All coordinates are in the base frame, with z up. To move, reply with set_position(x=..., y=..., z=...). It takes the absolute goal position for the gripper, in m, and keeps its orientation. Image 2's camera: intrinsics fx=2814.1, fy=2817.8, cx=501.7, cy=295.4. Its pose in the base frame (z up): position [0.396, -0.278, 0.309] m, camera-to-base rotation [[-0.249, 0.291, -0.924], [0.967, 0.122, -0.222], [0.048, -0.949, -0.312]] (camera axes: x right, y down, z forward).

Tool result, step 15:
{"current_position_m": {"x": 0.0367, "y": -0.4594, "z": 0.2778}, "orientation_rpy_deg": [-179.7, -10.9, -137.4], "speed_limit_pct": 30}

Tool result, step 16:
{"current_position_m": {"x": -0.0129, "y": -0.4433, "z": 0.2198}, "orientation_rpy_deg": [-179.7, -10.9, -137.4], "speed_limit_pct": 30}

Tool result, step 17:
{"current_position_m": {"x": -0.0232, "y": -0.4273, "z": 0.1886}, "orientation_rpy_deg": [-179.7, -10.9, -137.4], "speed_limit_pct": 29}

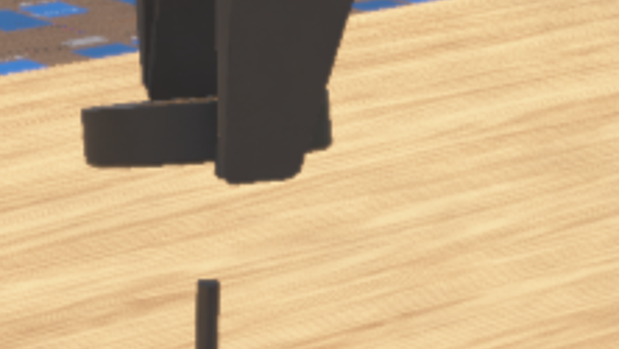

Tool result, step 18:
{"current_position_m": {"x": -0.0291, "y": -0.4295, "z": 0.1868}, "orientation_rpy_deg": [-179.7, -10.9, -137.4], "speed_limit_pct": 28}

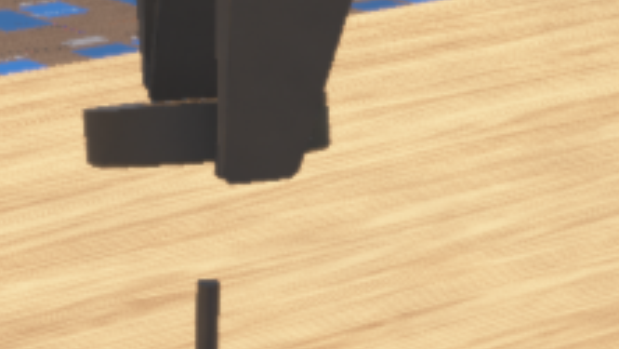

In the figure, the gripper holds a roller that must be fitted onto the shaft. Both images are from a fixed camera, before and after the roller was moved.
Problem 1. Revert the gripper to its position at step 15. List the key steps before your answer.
Now at {"x": -0.0291, "y": -0.4295, "z": 0.1868}
Move by {"x": 0.0658, "y": -0.0299, "z": 0.0910}
x: -0.0291 + 0.0658 = 0.0367
y: -0.4295 - 0.0299 = -0.4594
z: 0.1868 + 0.0910 = 0.2778
So: set_position(x=0.0367, y=-0.4594, z=0.2778)
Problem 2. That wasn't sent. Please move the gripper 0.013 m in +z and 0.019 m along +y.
set_position(x=-0.0291, y=-0.4105, z=0.1998)
